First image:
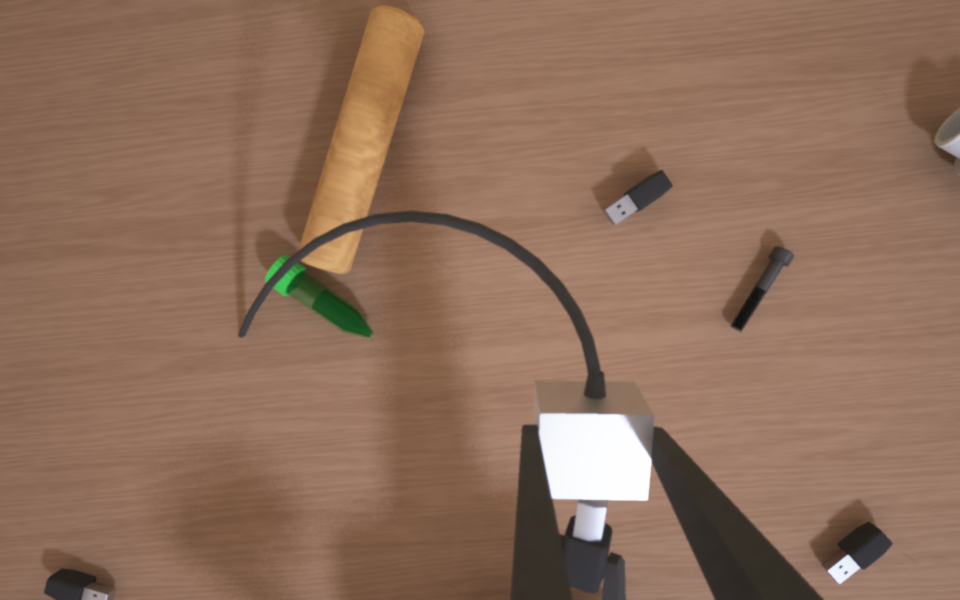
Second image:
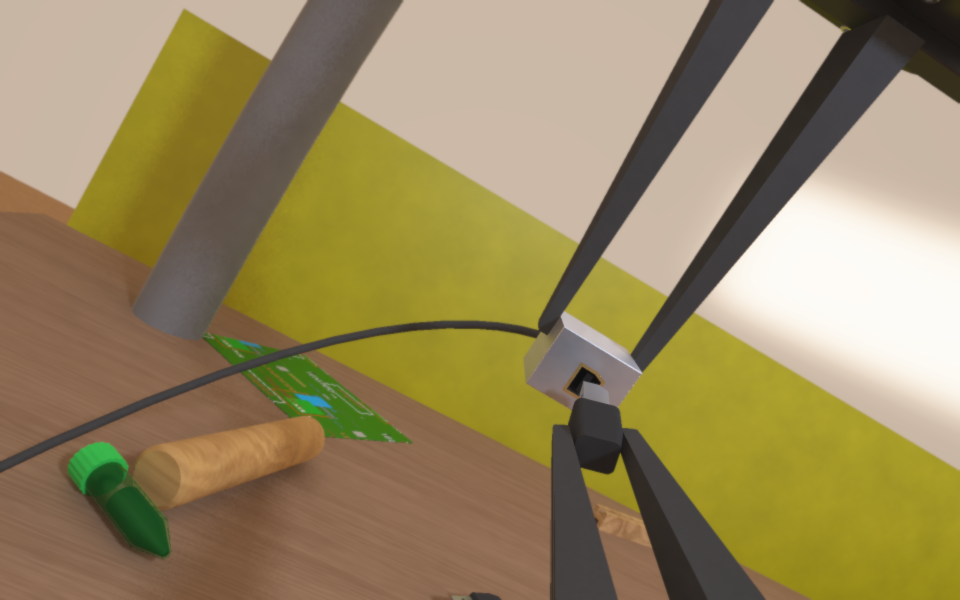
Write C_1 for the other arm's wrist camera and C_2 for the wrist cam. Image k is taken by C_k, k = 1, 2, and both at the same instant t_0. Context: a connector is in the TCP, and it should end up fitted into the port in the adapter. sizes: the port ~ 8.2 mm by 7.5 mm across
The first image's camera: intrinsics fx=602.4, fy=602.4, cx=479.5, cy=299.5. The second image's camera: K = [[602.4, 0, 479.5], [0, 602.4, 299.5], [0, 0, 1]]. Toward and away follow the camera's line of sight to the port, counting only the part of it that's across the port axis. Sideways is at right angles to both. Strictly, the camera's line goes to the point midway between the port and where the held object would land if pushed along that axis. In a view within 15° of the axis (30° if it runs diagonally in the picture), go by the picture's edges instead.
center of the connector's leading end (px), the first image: (594, 496)
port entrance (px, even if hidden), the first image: (589, 474)
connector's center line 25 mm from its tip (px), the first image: (583, 565)
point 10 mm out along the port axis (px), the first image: (587, 507)
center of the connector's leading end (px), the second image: (592, 396)
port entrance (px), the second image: (585, 384)
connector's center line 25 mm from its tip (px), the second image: (595, 444)
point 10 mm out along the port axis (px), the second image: (589, 397)
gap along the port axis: 7 mm
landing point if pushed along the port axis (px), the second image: (589, 387)
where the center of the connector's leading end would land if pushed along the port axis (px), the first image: (596, 474)
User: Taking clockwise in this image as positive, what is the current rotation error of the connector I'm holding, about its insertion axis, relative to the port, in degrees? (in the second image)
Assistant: -19.4°
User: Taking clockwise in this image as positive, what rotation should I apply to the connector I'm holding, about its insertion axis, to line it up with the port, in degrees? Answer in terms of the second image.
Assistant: +19.4°
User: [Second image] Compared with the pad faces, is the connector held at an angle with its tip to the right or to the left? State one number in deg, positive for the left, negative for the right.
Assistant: -6.1
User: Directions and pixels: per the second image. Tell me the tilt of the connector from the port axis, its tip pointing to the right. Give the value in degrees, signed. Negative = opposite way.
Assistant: 8.2
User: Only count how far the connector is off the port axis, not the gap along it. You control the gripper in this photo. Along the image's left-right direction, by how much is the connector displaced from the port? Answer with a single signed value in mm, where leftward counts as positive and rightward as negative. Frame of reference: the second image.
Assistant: -1 mm
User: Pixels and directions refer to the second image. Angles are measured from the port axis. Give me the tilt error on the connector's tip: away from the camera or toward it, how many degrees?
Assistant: Toward the camera, 2.9°
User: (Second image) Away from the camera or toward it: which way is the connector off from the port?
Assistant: away
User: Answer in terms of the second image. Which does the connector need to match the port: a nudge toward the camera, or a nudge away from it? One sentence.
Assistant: It needs a nudge toward the camera.
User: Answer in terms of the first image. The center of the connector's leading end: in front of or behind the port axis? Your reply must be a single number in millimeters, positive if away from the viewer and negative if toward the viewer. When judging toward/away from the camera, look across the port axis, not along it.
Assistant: 0
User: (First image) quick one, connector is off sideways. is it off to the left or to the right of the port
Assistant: to the right
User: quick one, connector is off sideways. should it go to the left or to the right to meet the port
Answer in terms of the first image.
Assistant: to the left
